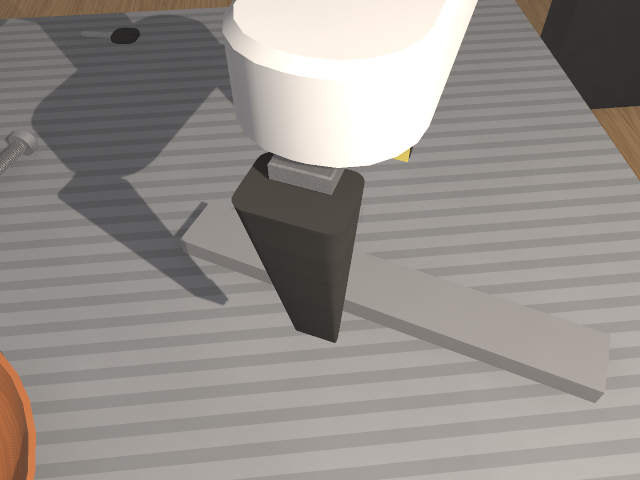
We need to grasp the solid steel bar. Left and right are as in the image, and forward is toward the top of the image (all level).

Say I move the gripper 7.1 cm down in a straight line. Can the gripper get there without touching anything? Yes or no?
Yes
